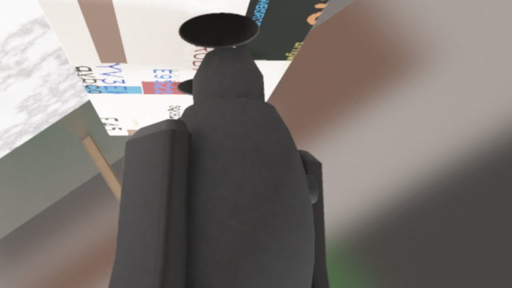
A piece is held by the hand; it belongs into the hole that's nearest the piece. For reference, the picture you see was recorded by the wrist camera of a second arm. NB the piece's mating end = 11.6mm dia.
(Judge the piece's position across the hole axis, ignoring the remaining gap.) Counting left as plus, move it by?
1 mm
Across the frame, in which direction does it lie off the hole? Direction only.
right
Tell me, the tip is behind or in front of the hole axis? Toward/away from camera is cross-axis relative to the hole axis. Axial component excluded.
behind
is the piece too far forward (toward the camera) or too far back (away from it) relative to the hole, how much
too far back, 6 mm
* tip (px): (227, 56)
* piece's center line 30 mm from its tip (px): (233, 246)
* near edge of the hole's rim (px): (218, 13)
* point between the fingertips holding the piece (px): (229, 141)
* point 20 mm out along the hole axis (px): (221, 160)
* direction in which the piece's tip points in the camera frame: [0.00, -0.95, 0.31]
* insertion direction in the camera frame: [0.00, -0.95, 0.32]
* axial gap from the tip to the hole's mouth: 2 mm
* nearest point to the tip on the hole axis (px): (219, 41)
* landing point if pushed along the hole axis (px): (226, 47)
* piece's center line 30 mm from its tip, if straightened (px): (232, 246)
